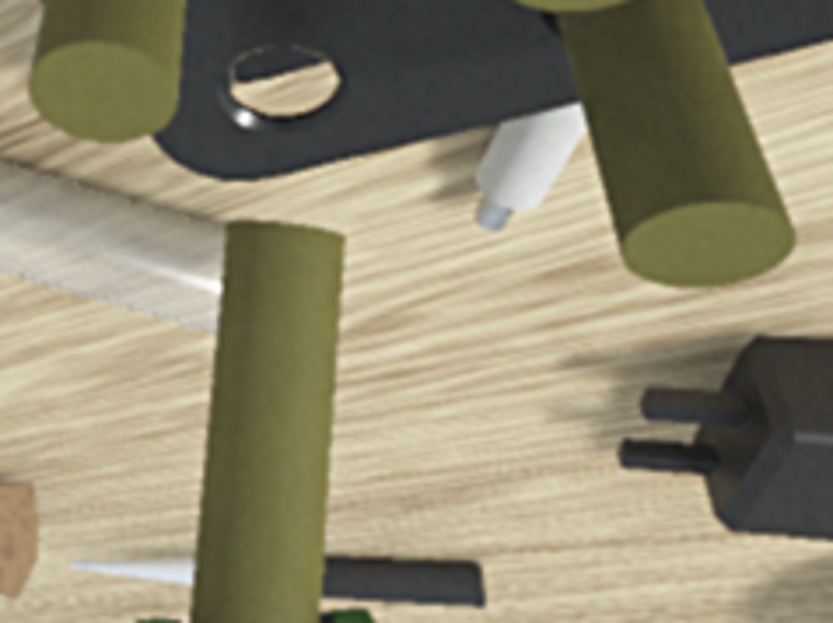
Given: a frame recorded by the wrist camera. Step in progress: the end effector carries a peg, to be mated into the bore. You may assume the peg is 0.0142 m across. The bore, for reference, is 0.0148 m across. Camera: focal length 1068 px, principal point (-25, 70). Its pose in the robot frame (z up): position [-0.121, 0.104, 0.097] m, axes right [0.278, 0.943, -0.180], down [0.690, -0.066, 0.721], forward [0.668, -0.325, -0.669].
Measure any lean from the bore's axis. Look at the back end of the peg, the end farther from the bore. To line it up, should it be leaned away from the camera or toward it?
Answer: Toward it
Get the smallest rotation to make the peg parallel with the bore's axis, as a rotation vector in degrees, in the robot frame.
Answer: [-8, -28, 0]
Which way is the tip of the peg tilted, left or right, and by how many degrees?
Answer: Right, 5 degrees
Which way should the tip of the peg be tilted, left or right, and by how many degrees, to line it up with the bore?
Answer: Left, 5 degrees
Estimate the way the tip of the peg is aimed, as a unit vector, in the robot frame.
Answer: [-0.46, 0.13, -0.88]
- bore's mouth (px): (281, 91)
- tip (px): (285, 229)
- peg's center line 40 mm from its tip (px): (256, 577)
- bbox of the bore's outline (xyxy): [226, 53, 338, 126]
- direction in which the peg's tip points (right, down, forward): [0.15, -0.96, 0.23]
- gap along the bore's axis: 23.2 mm
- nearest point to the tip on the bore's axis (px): (283, 229)
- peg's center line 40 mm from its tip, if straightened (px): (290, 563)
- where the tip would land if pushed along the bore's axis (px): (283, 91)
